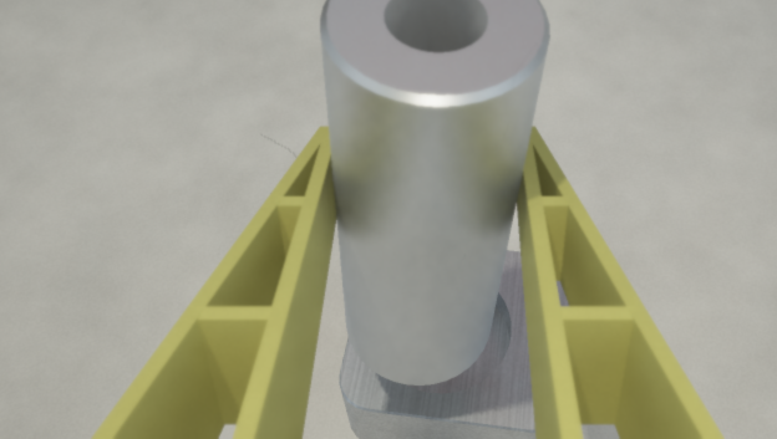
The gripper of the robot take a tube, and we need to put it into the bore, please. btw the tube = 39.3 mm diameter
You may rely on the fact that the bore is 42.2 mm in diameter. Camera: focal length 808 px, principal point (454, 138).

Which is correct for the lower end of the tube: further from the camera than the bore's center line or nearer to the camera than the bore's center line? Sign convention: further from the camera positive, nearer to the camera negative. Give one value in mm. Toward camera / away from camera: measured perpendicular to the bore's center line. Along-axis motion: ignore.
-9.8

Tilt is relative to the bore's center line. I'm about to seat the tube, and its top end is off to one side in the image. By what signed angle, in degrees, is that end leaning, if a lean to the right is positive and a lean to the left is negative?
3°

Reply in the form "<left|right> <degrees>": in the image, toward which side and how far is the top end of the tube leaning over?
right 3

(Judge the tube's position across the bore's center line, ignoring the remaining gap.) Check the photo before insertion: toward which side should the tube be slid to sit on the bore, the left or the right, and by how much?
The right, 6.3 mm

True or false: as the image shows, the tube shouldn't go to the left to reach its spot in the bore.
True

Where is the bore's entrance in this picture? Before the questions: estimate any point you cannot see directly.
(441, 326)

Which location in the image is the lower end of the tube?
(419, 315)

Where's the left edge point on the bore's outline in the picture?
(372, 330)

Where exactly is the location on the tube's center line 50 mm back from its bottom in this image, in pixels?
(425, 208)

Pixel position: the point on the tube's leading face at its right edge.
(491, 313)

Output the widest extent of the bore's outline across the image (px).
139 px

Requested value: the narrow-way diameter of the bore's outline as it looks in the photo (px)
126 px

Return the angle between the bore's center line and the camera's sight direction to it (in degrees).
27°

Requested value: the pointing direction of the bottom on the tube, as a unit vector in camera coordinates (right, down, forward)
[-0.06, 0.65, 0.76]

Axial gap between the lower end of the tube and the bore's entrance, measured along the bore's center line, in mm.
25.9 mm

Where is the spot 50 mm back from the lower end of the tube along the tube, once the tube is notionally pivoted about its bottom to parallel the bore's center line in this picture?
(411, 208)

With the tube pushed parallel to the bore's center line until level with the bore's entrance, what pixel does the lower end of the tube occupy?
(422, 357)
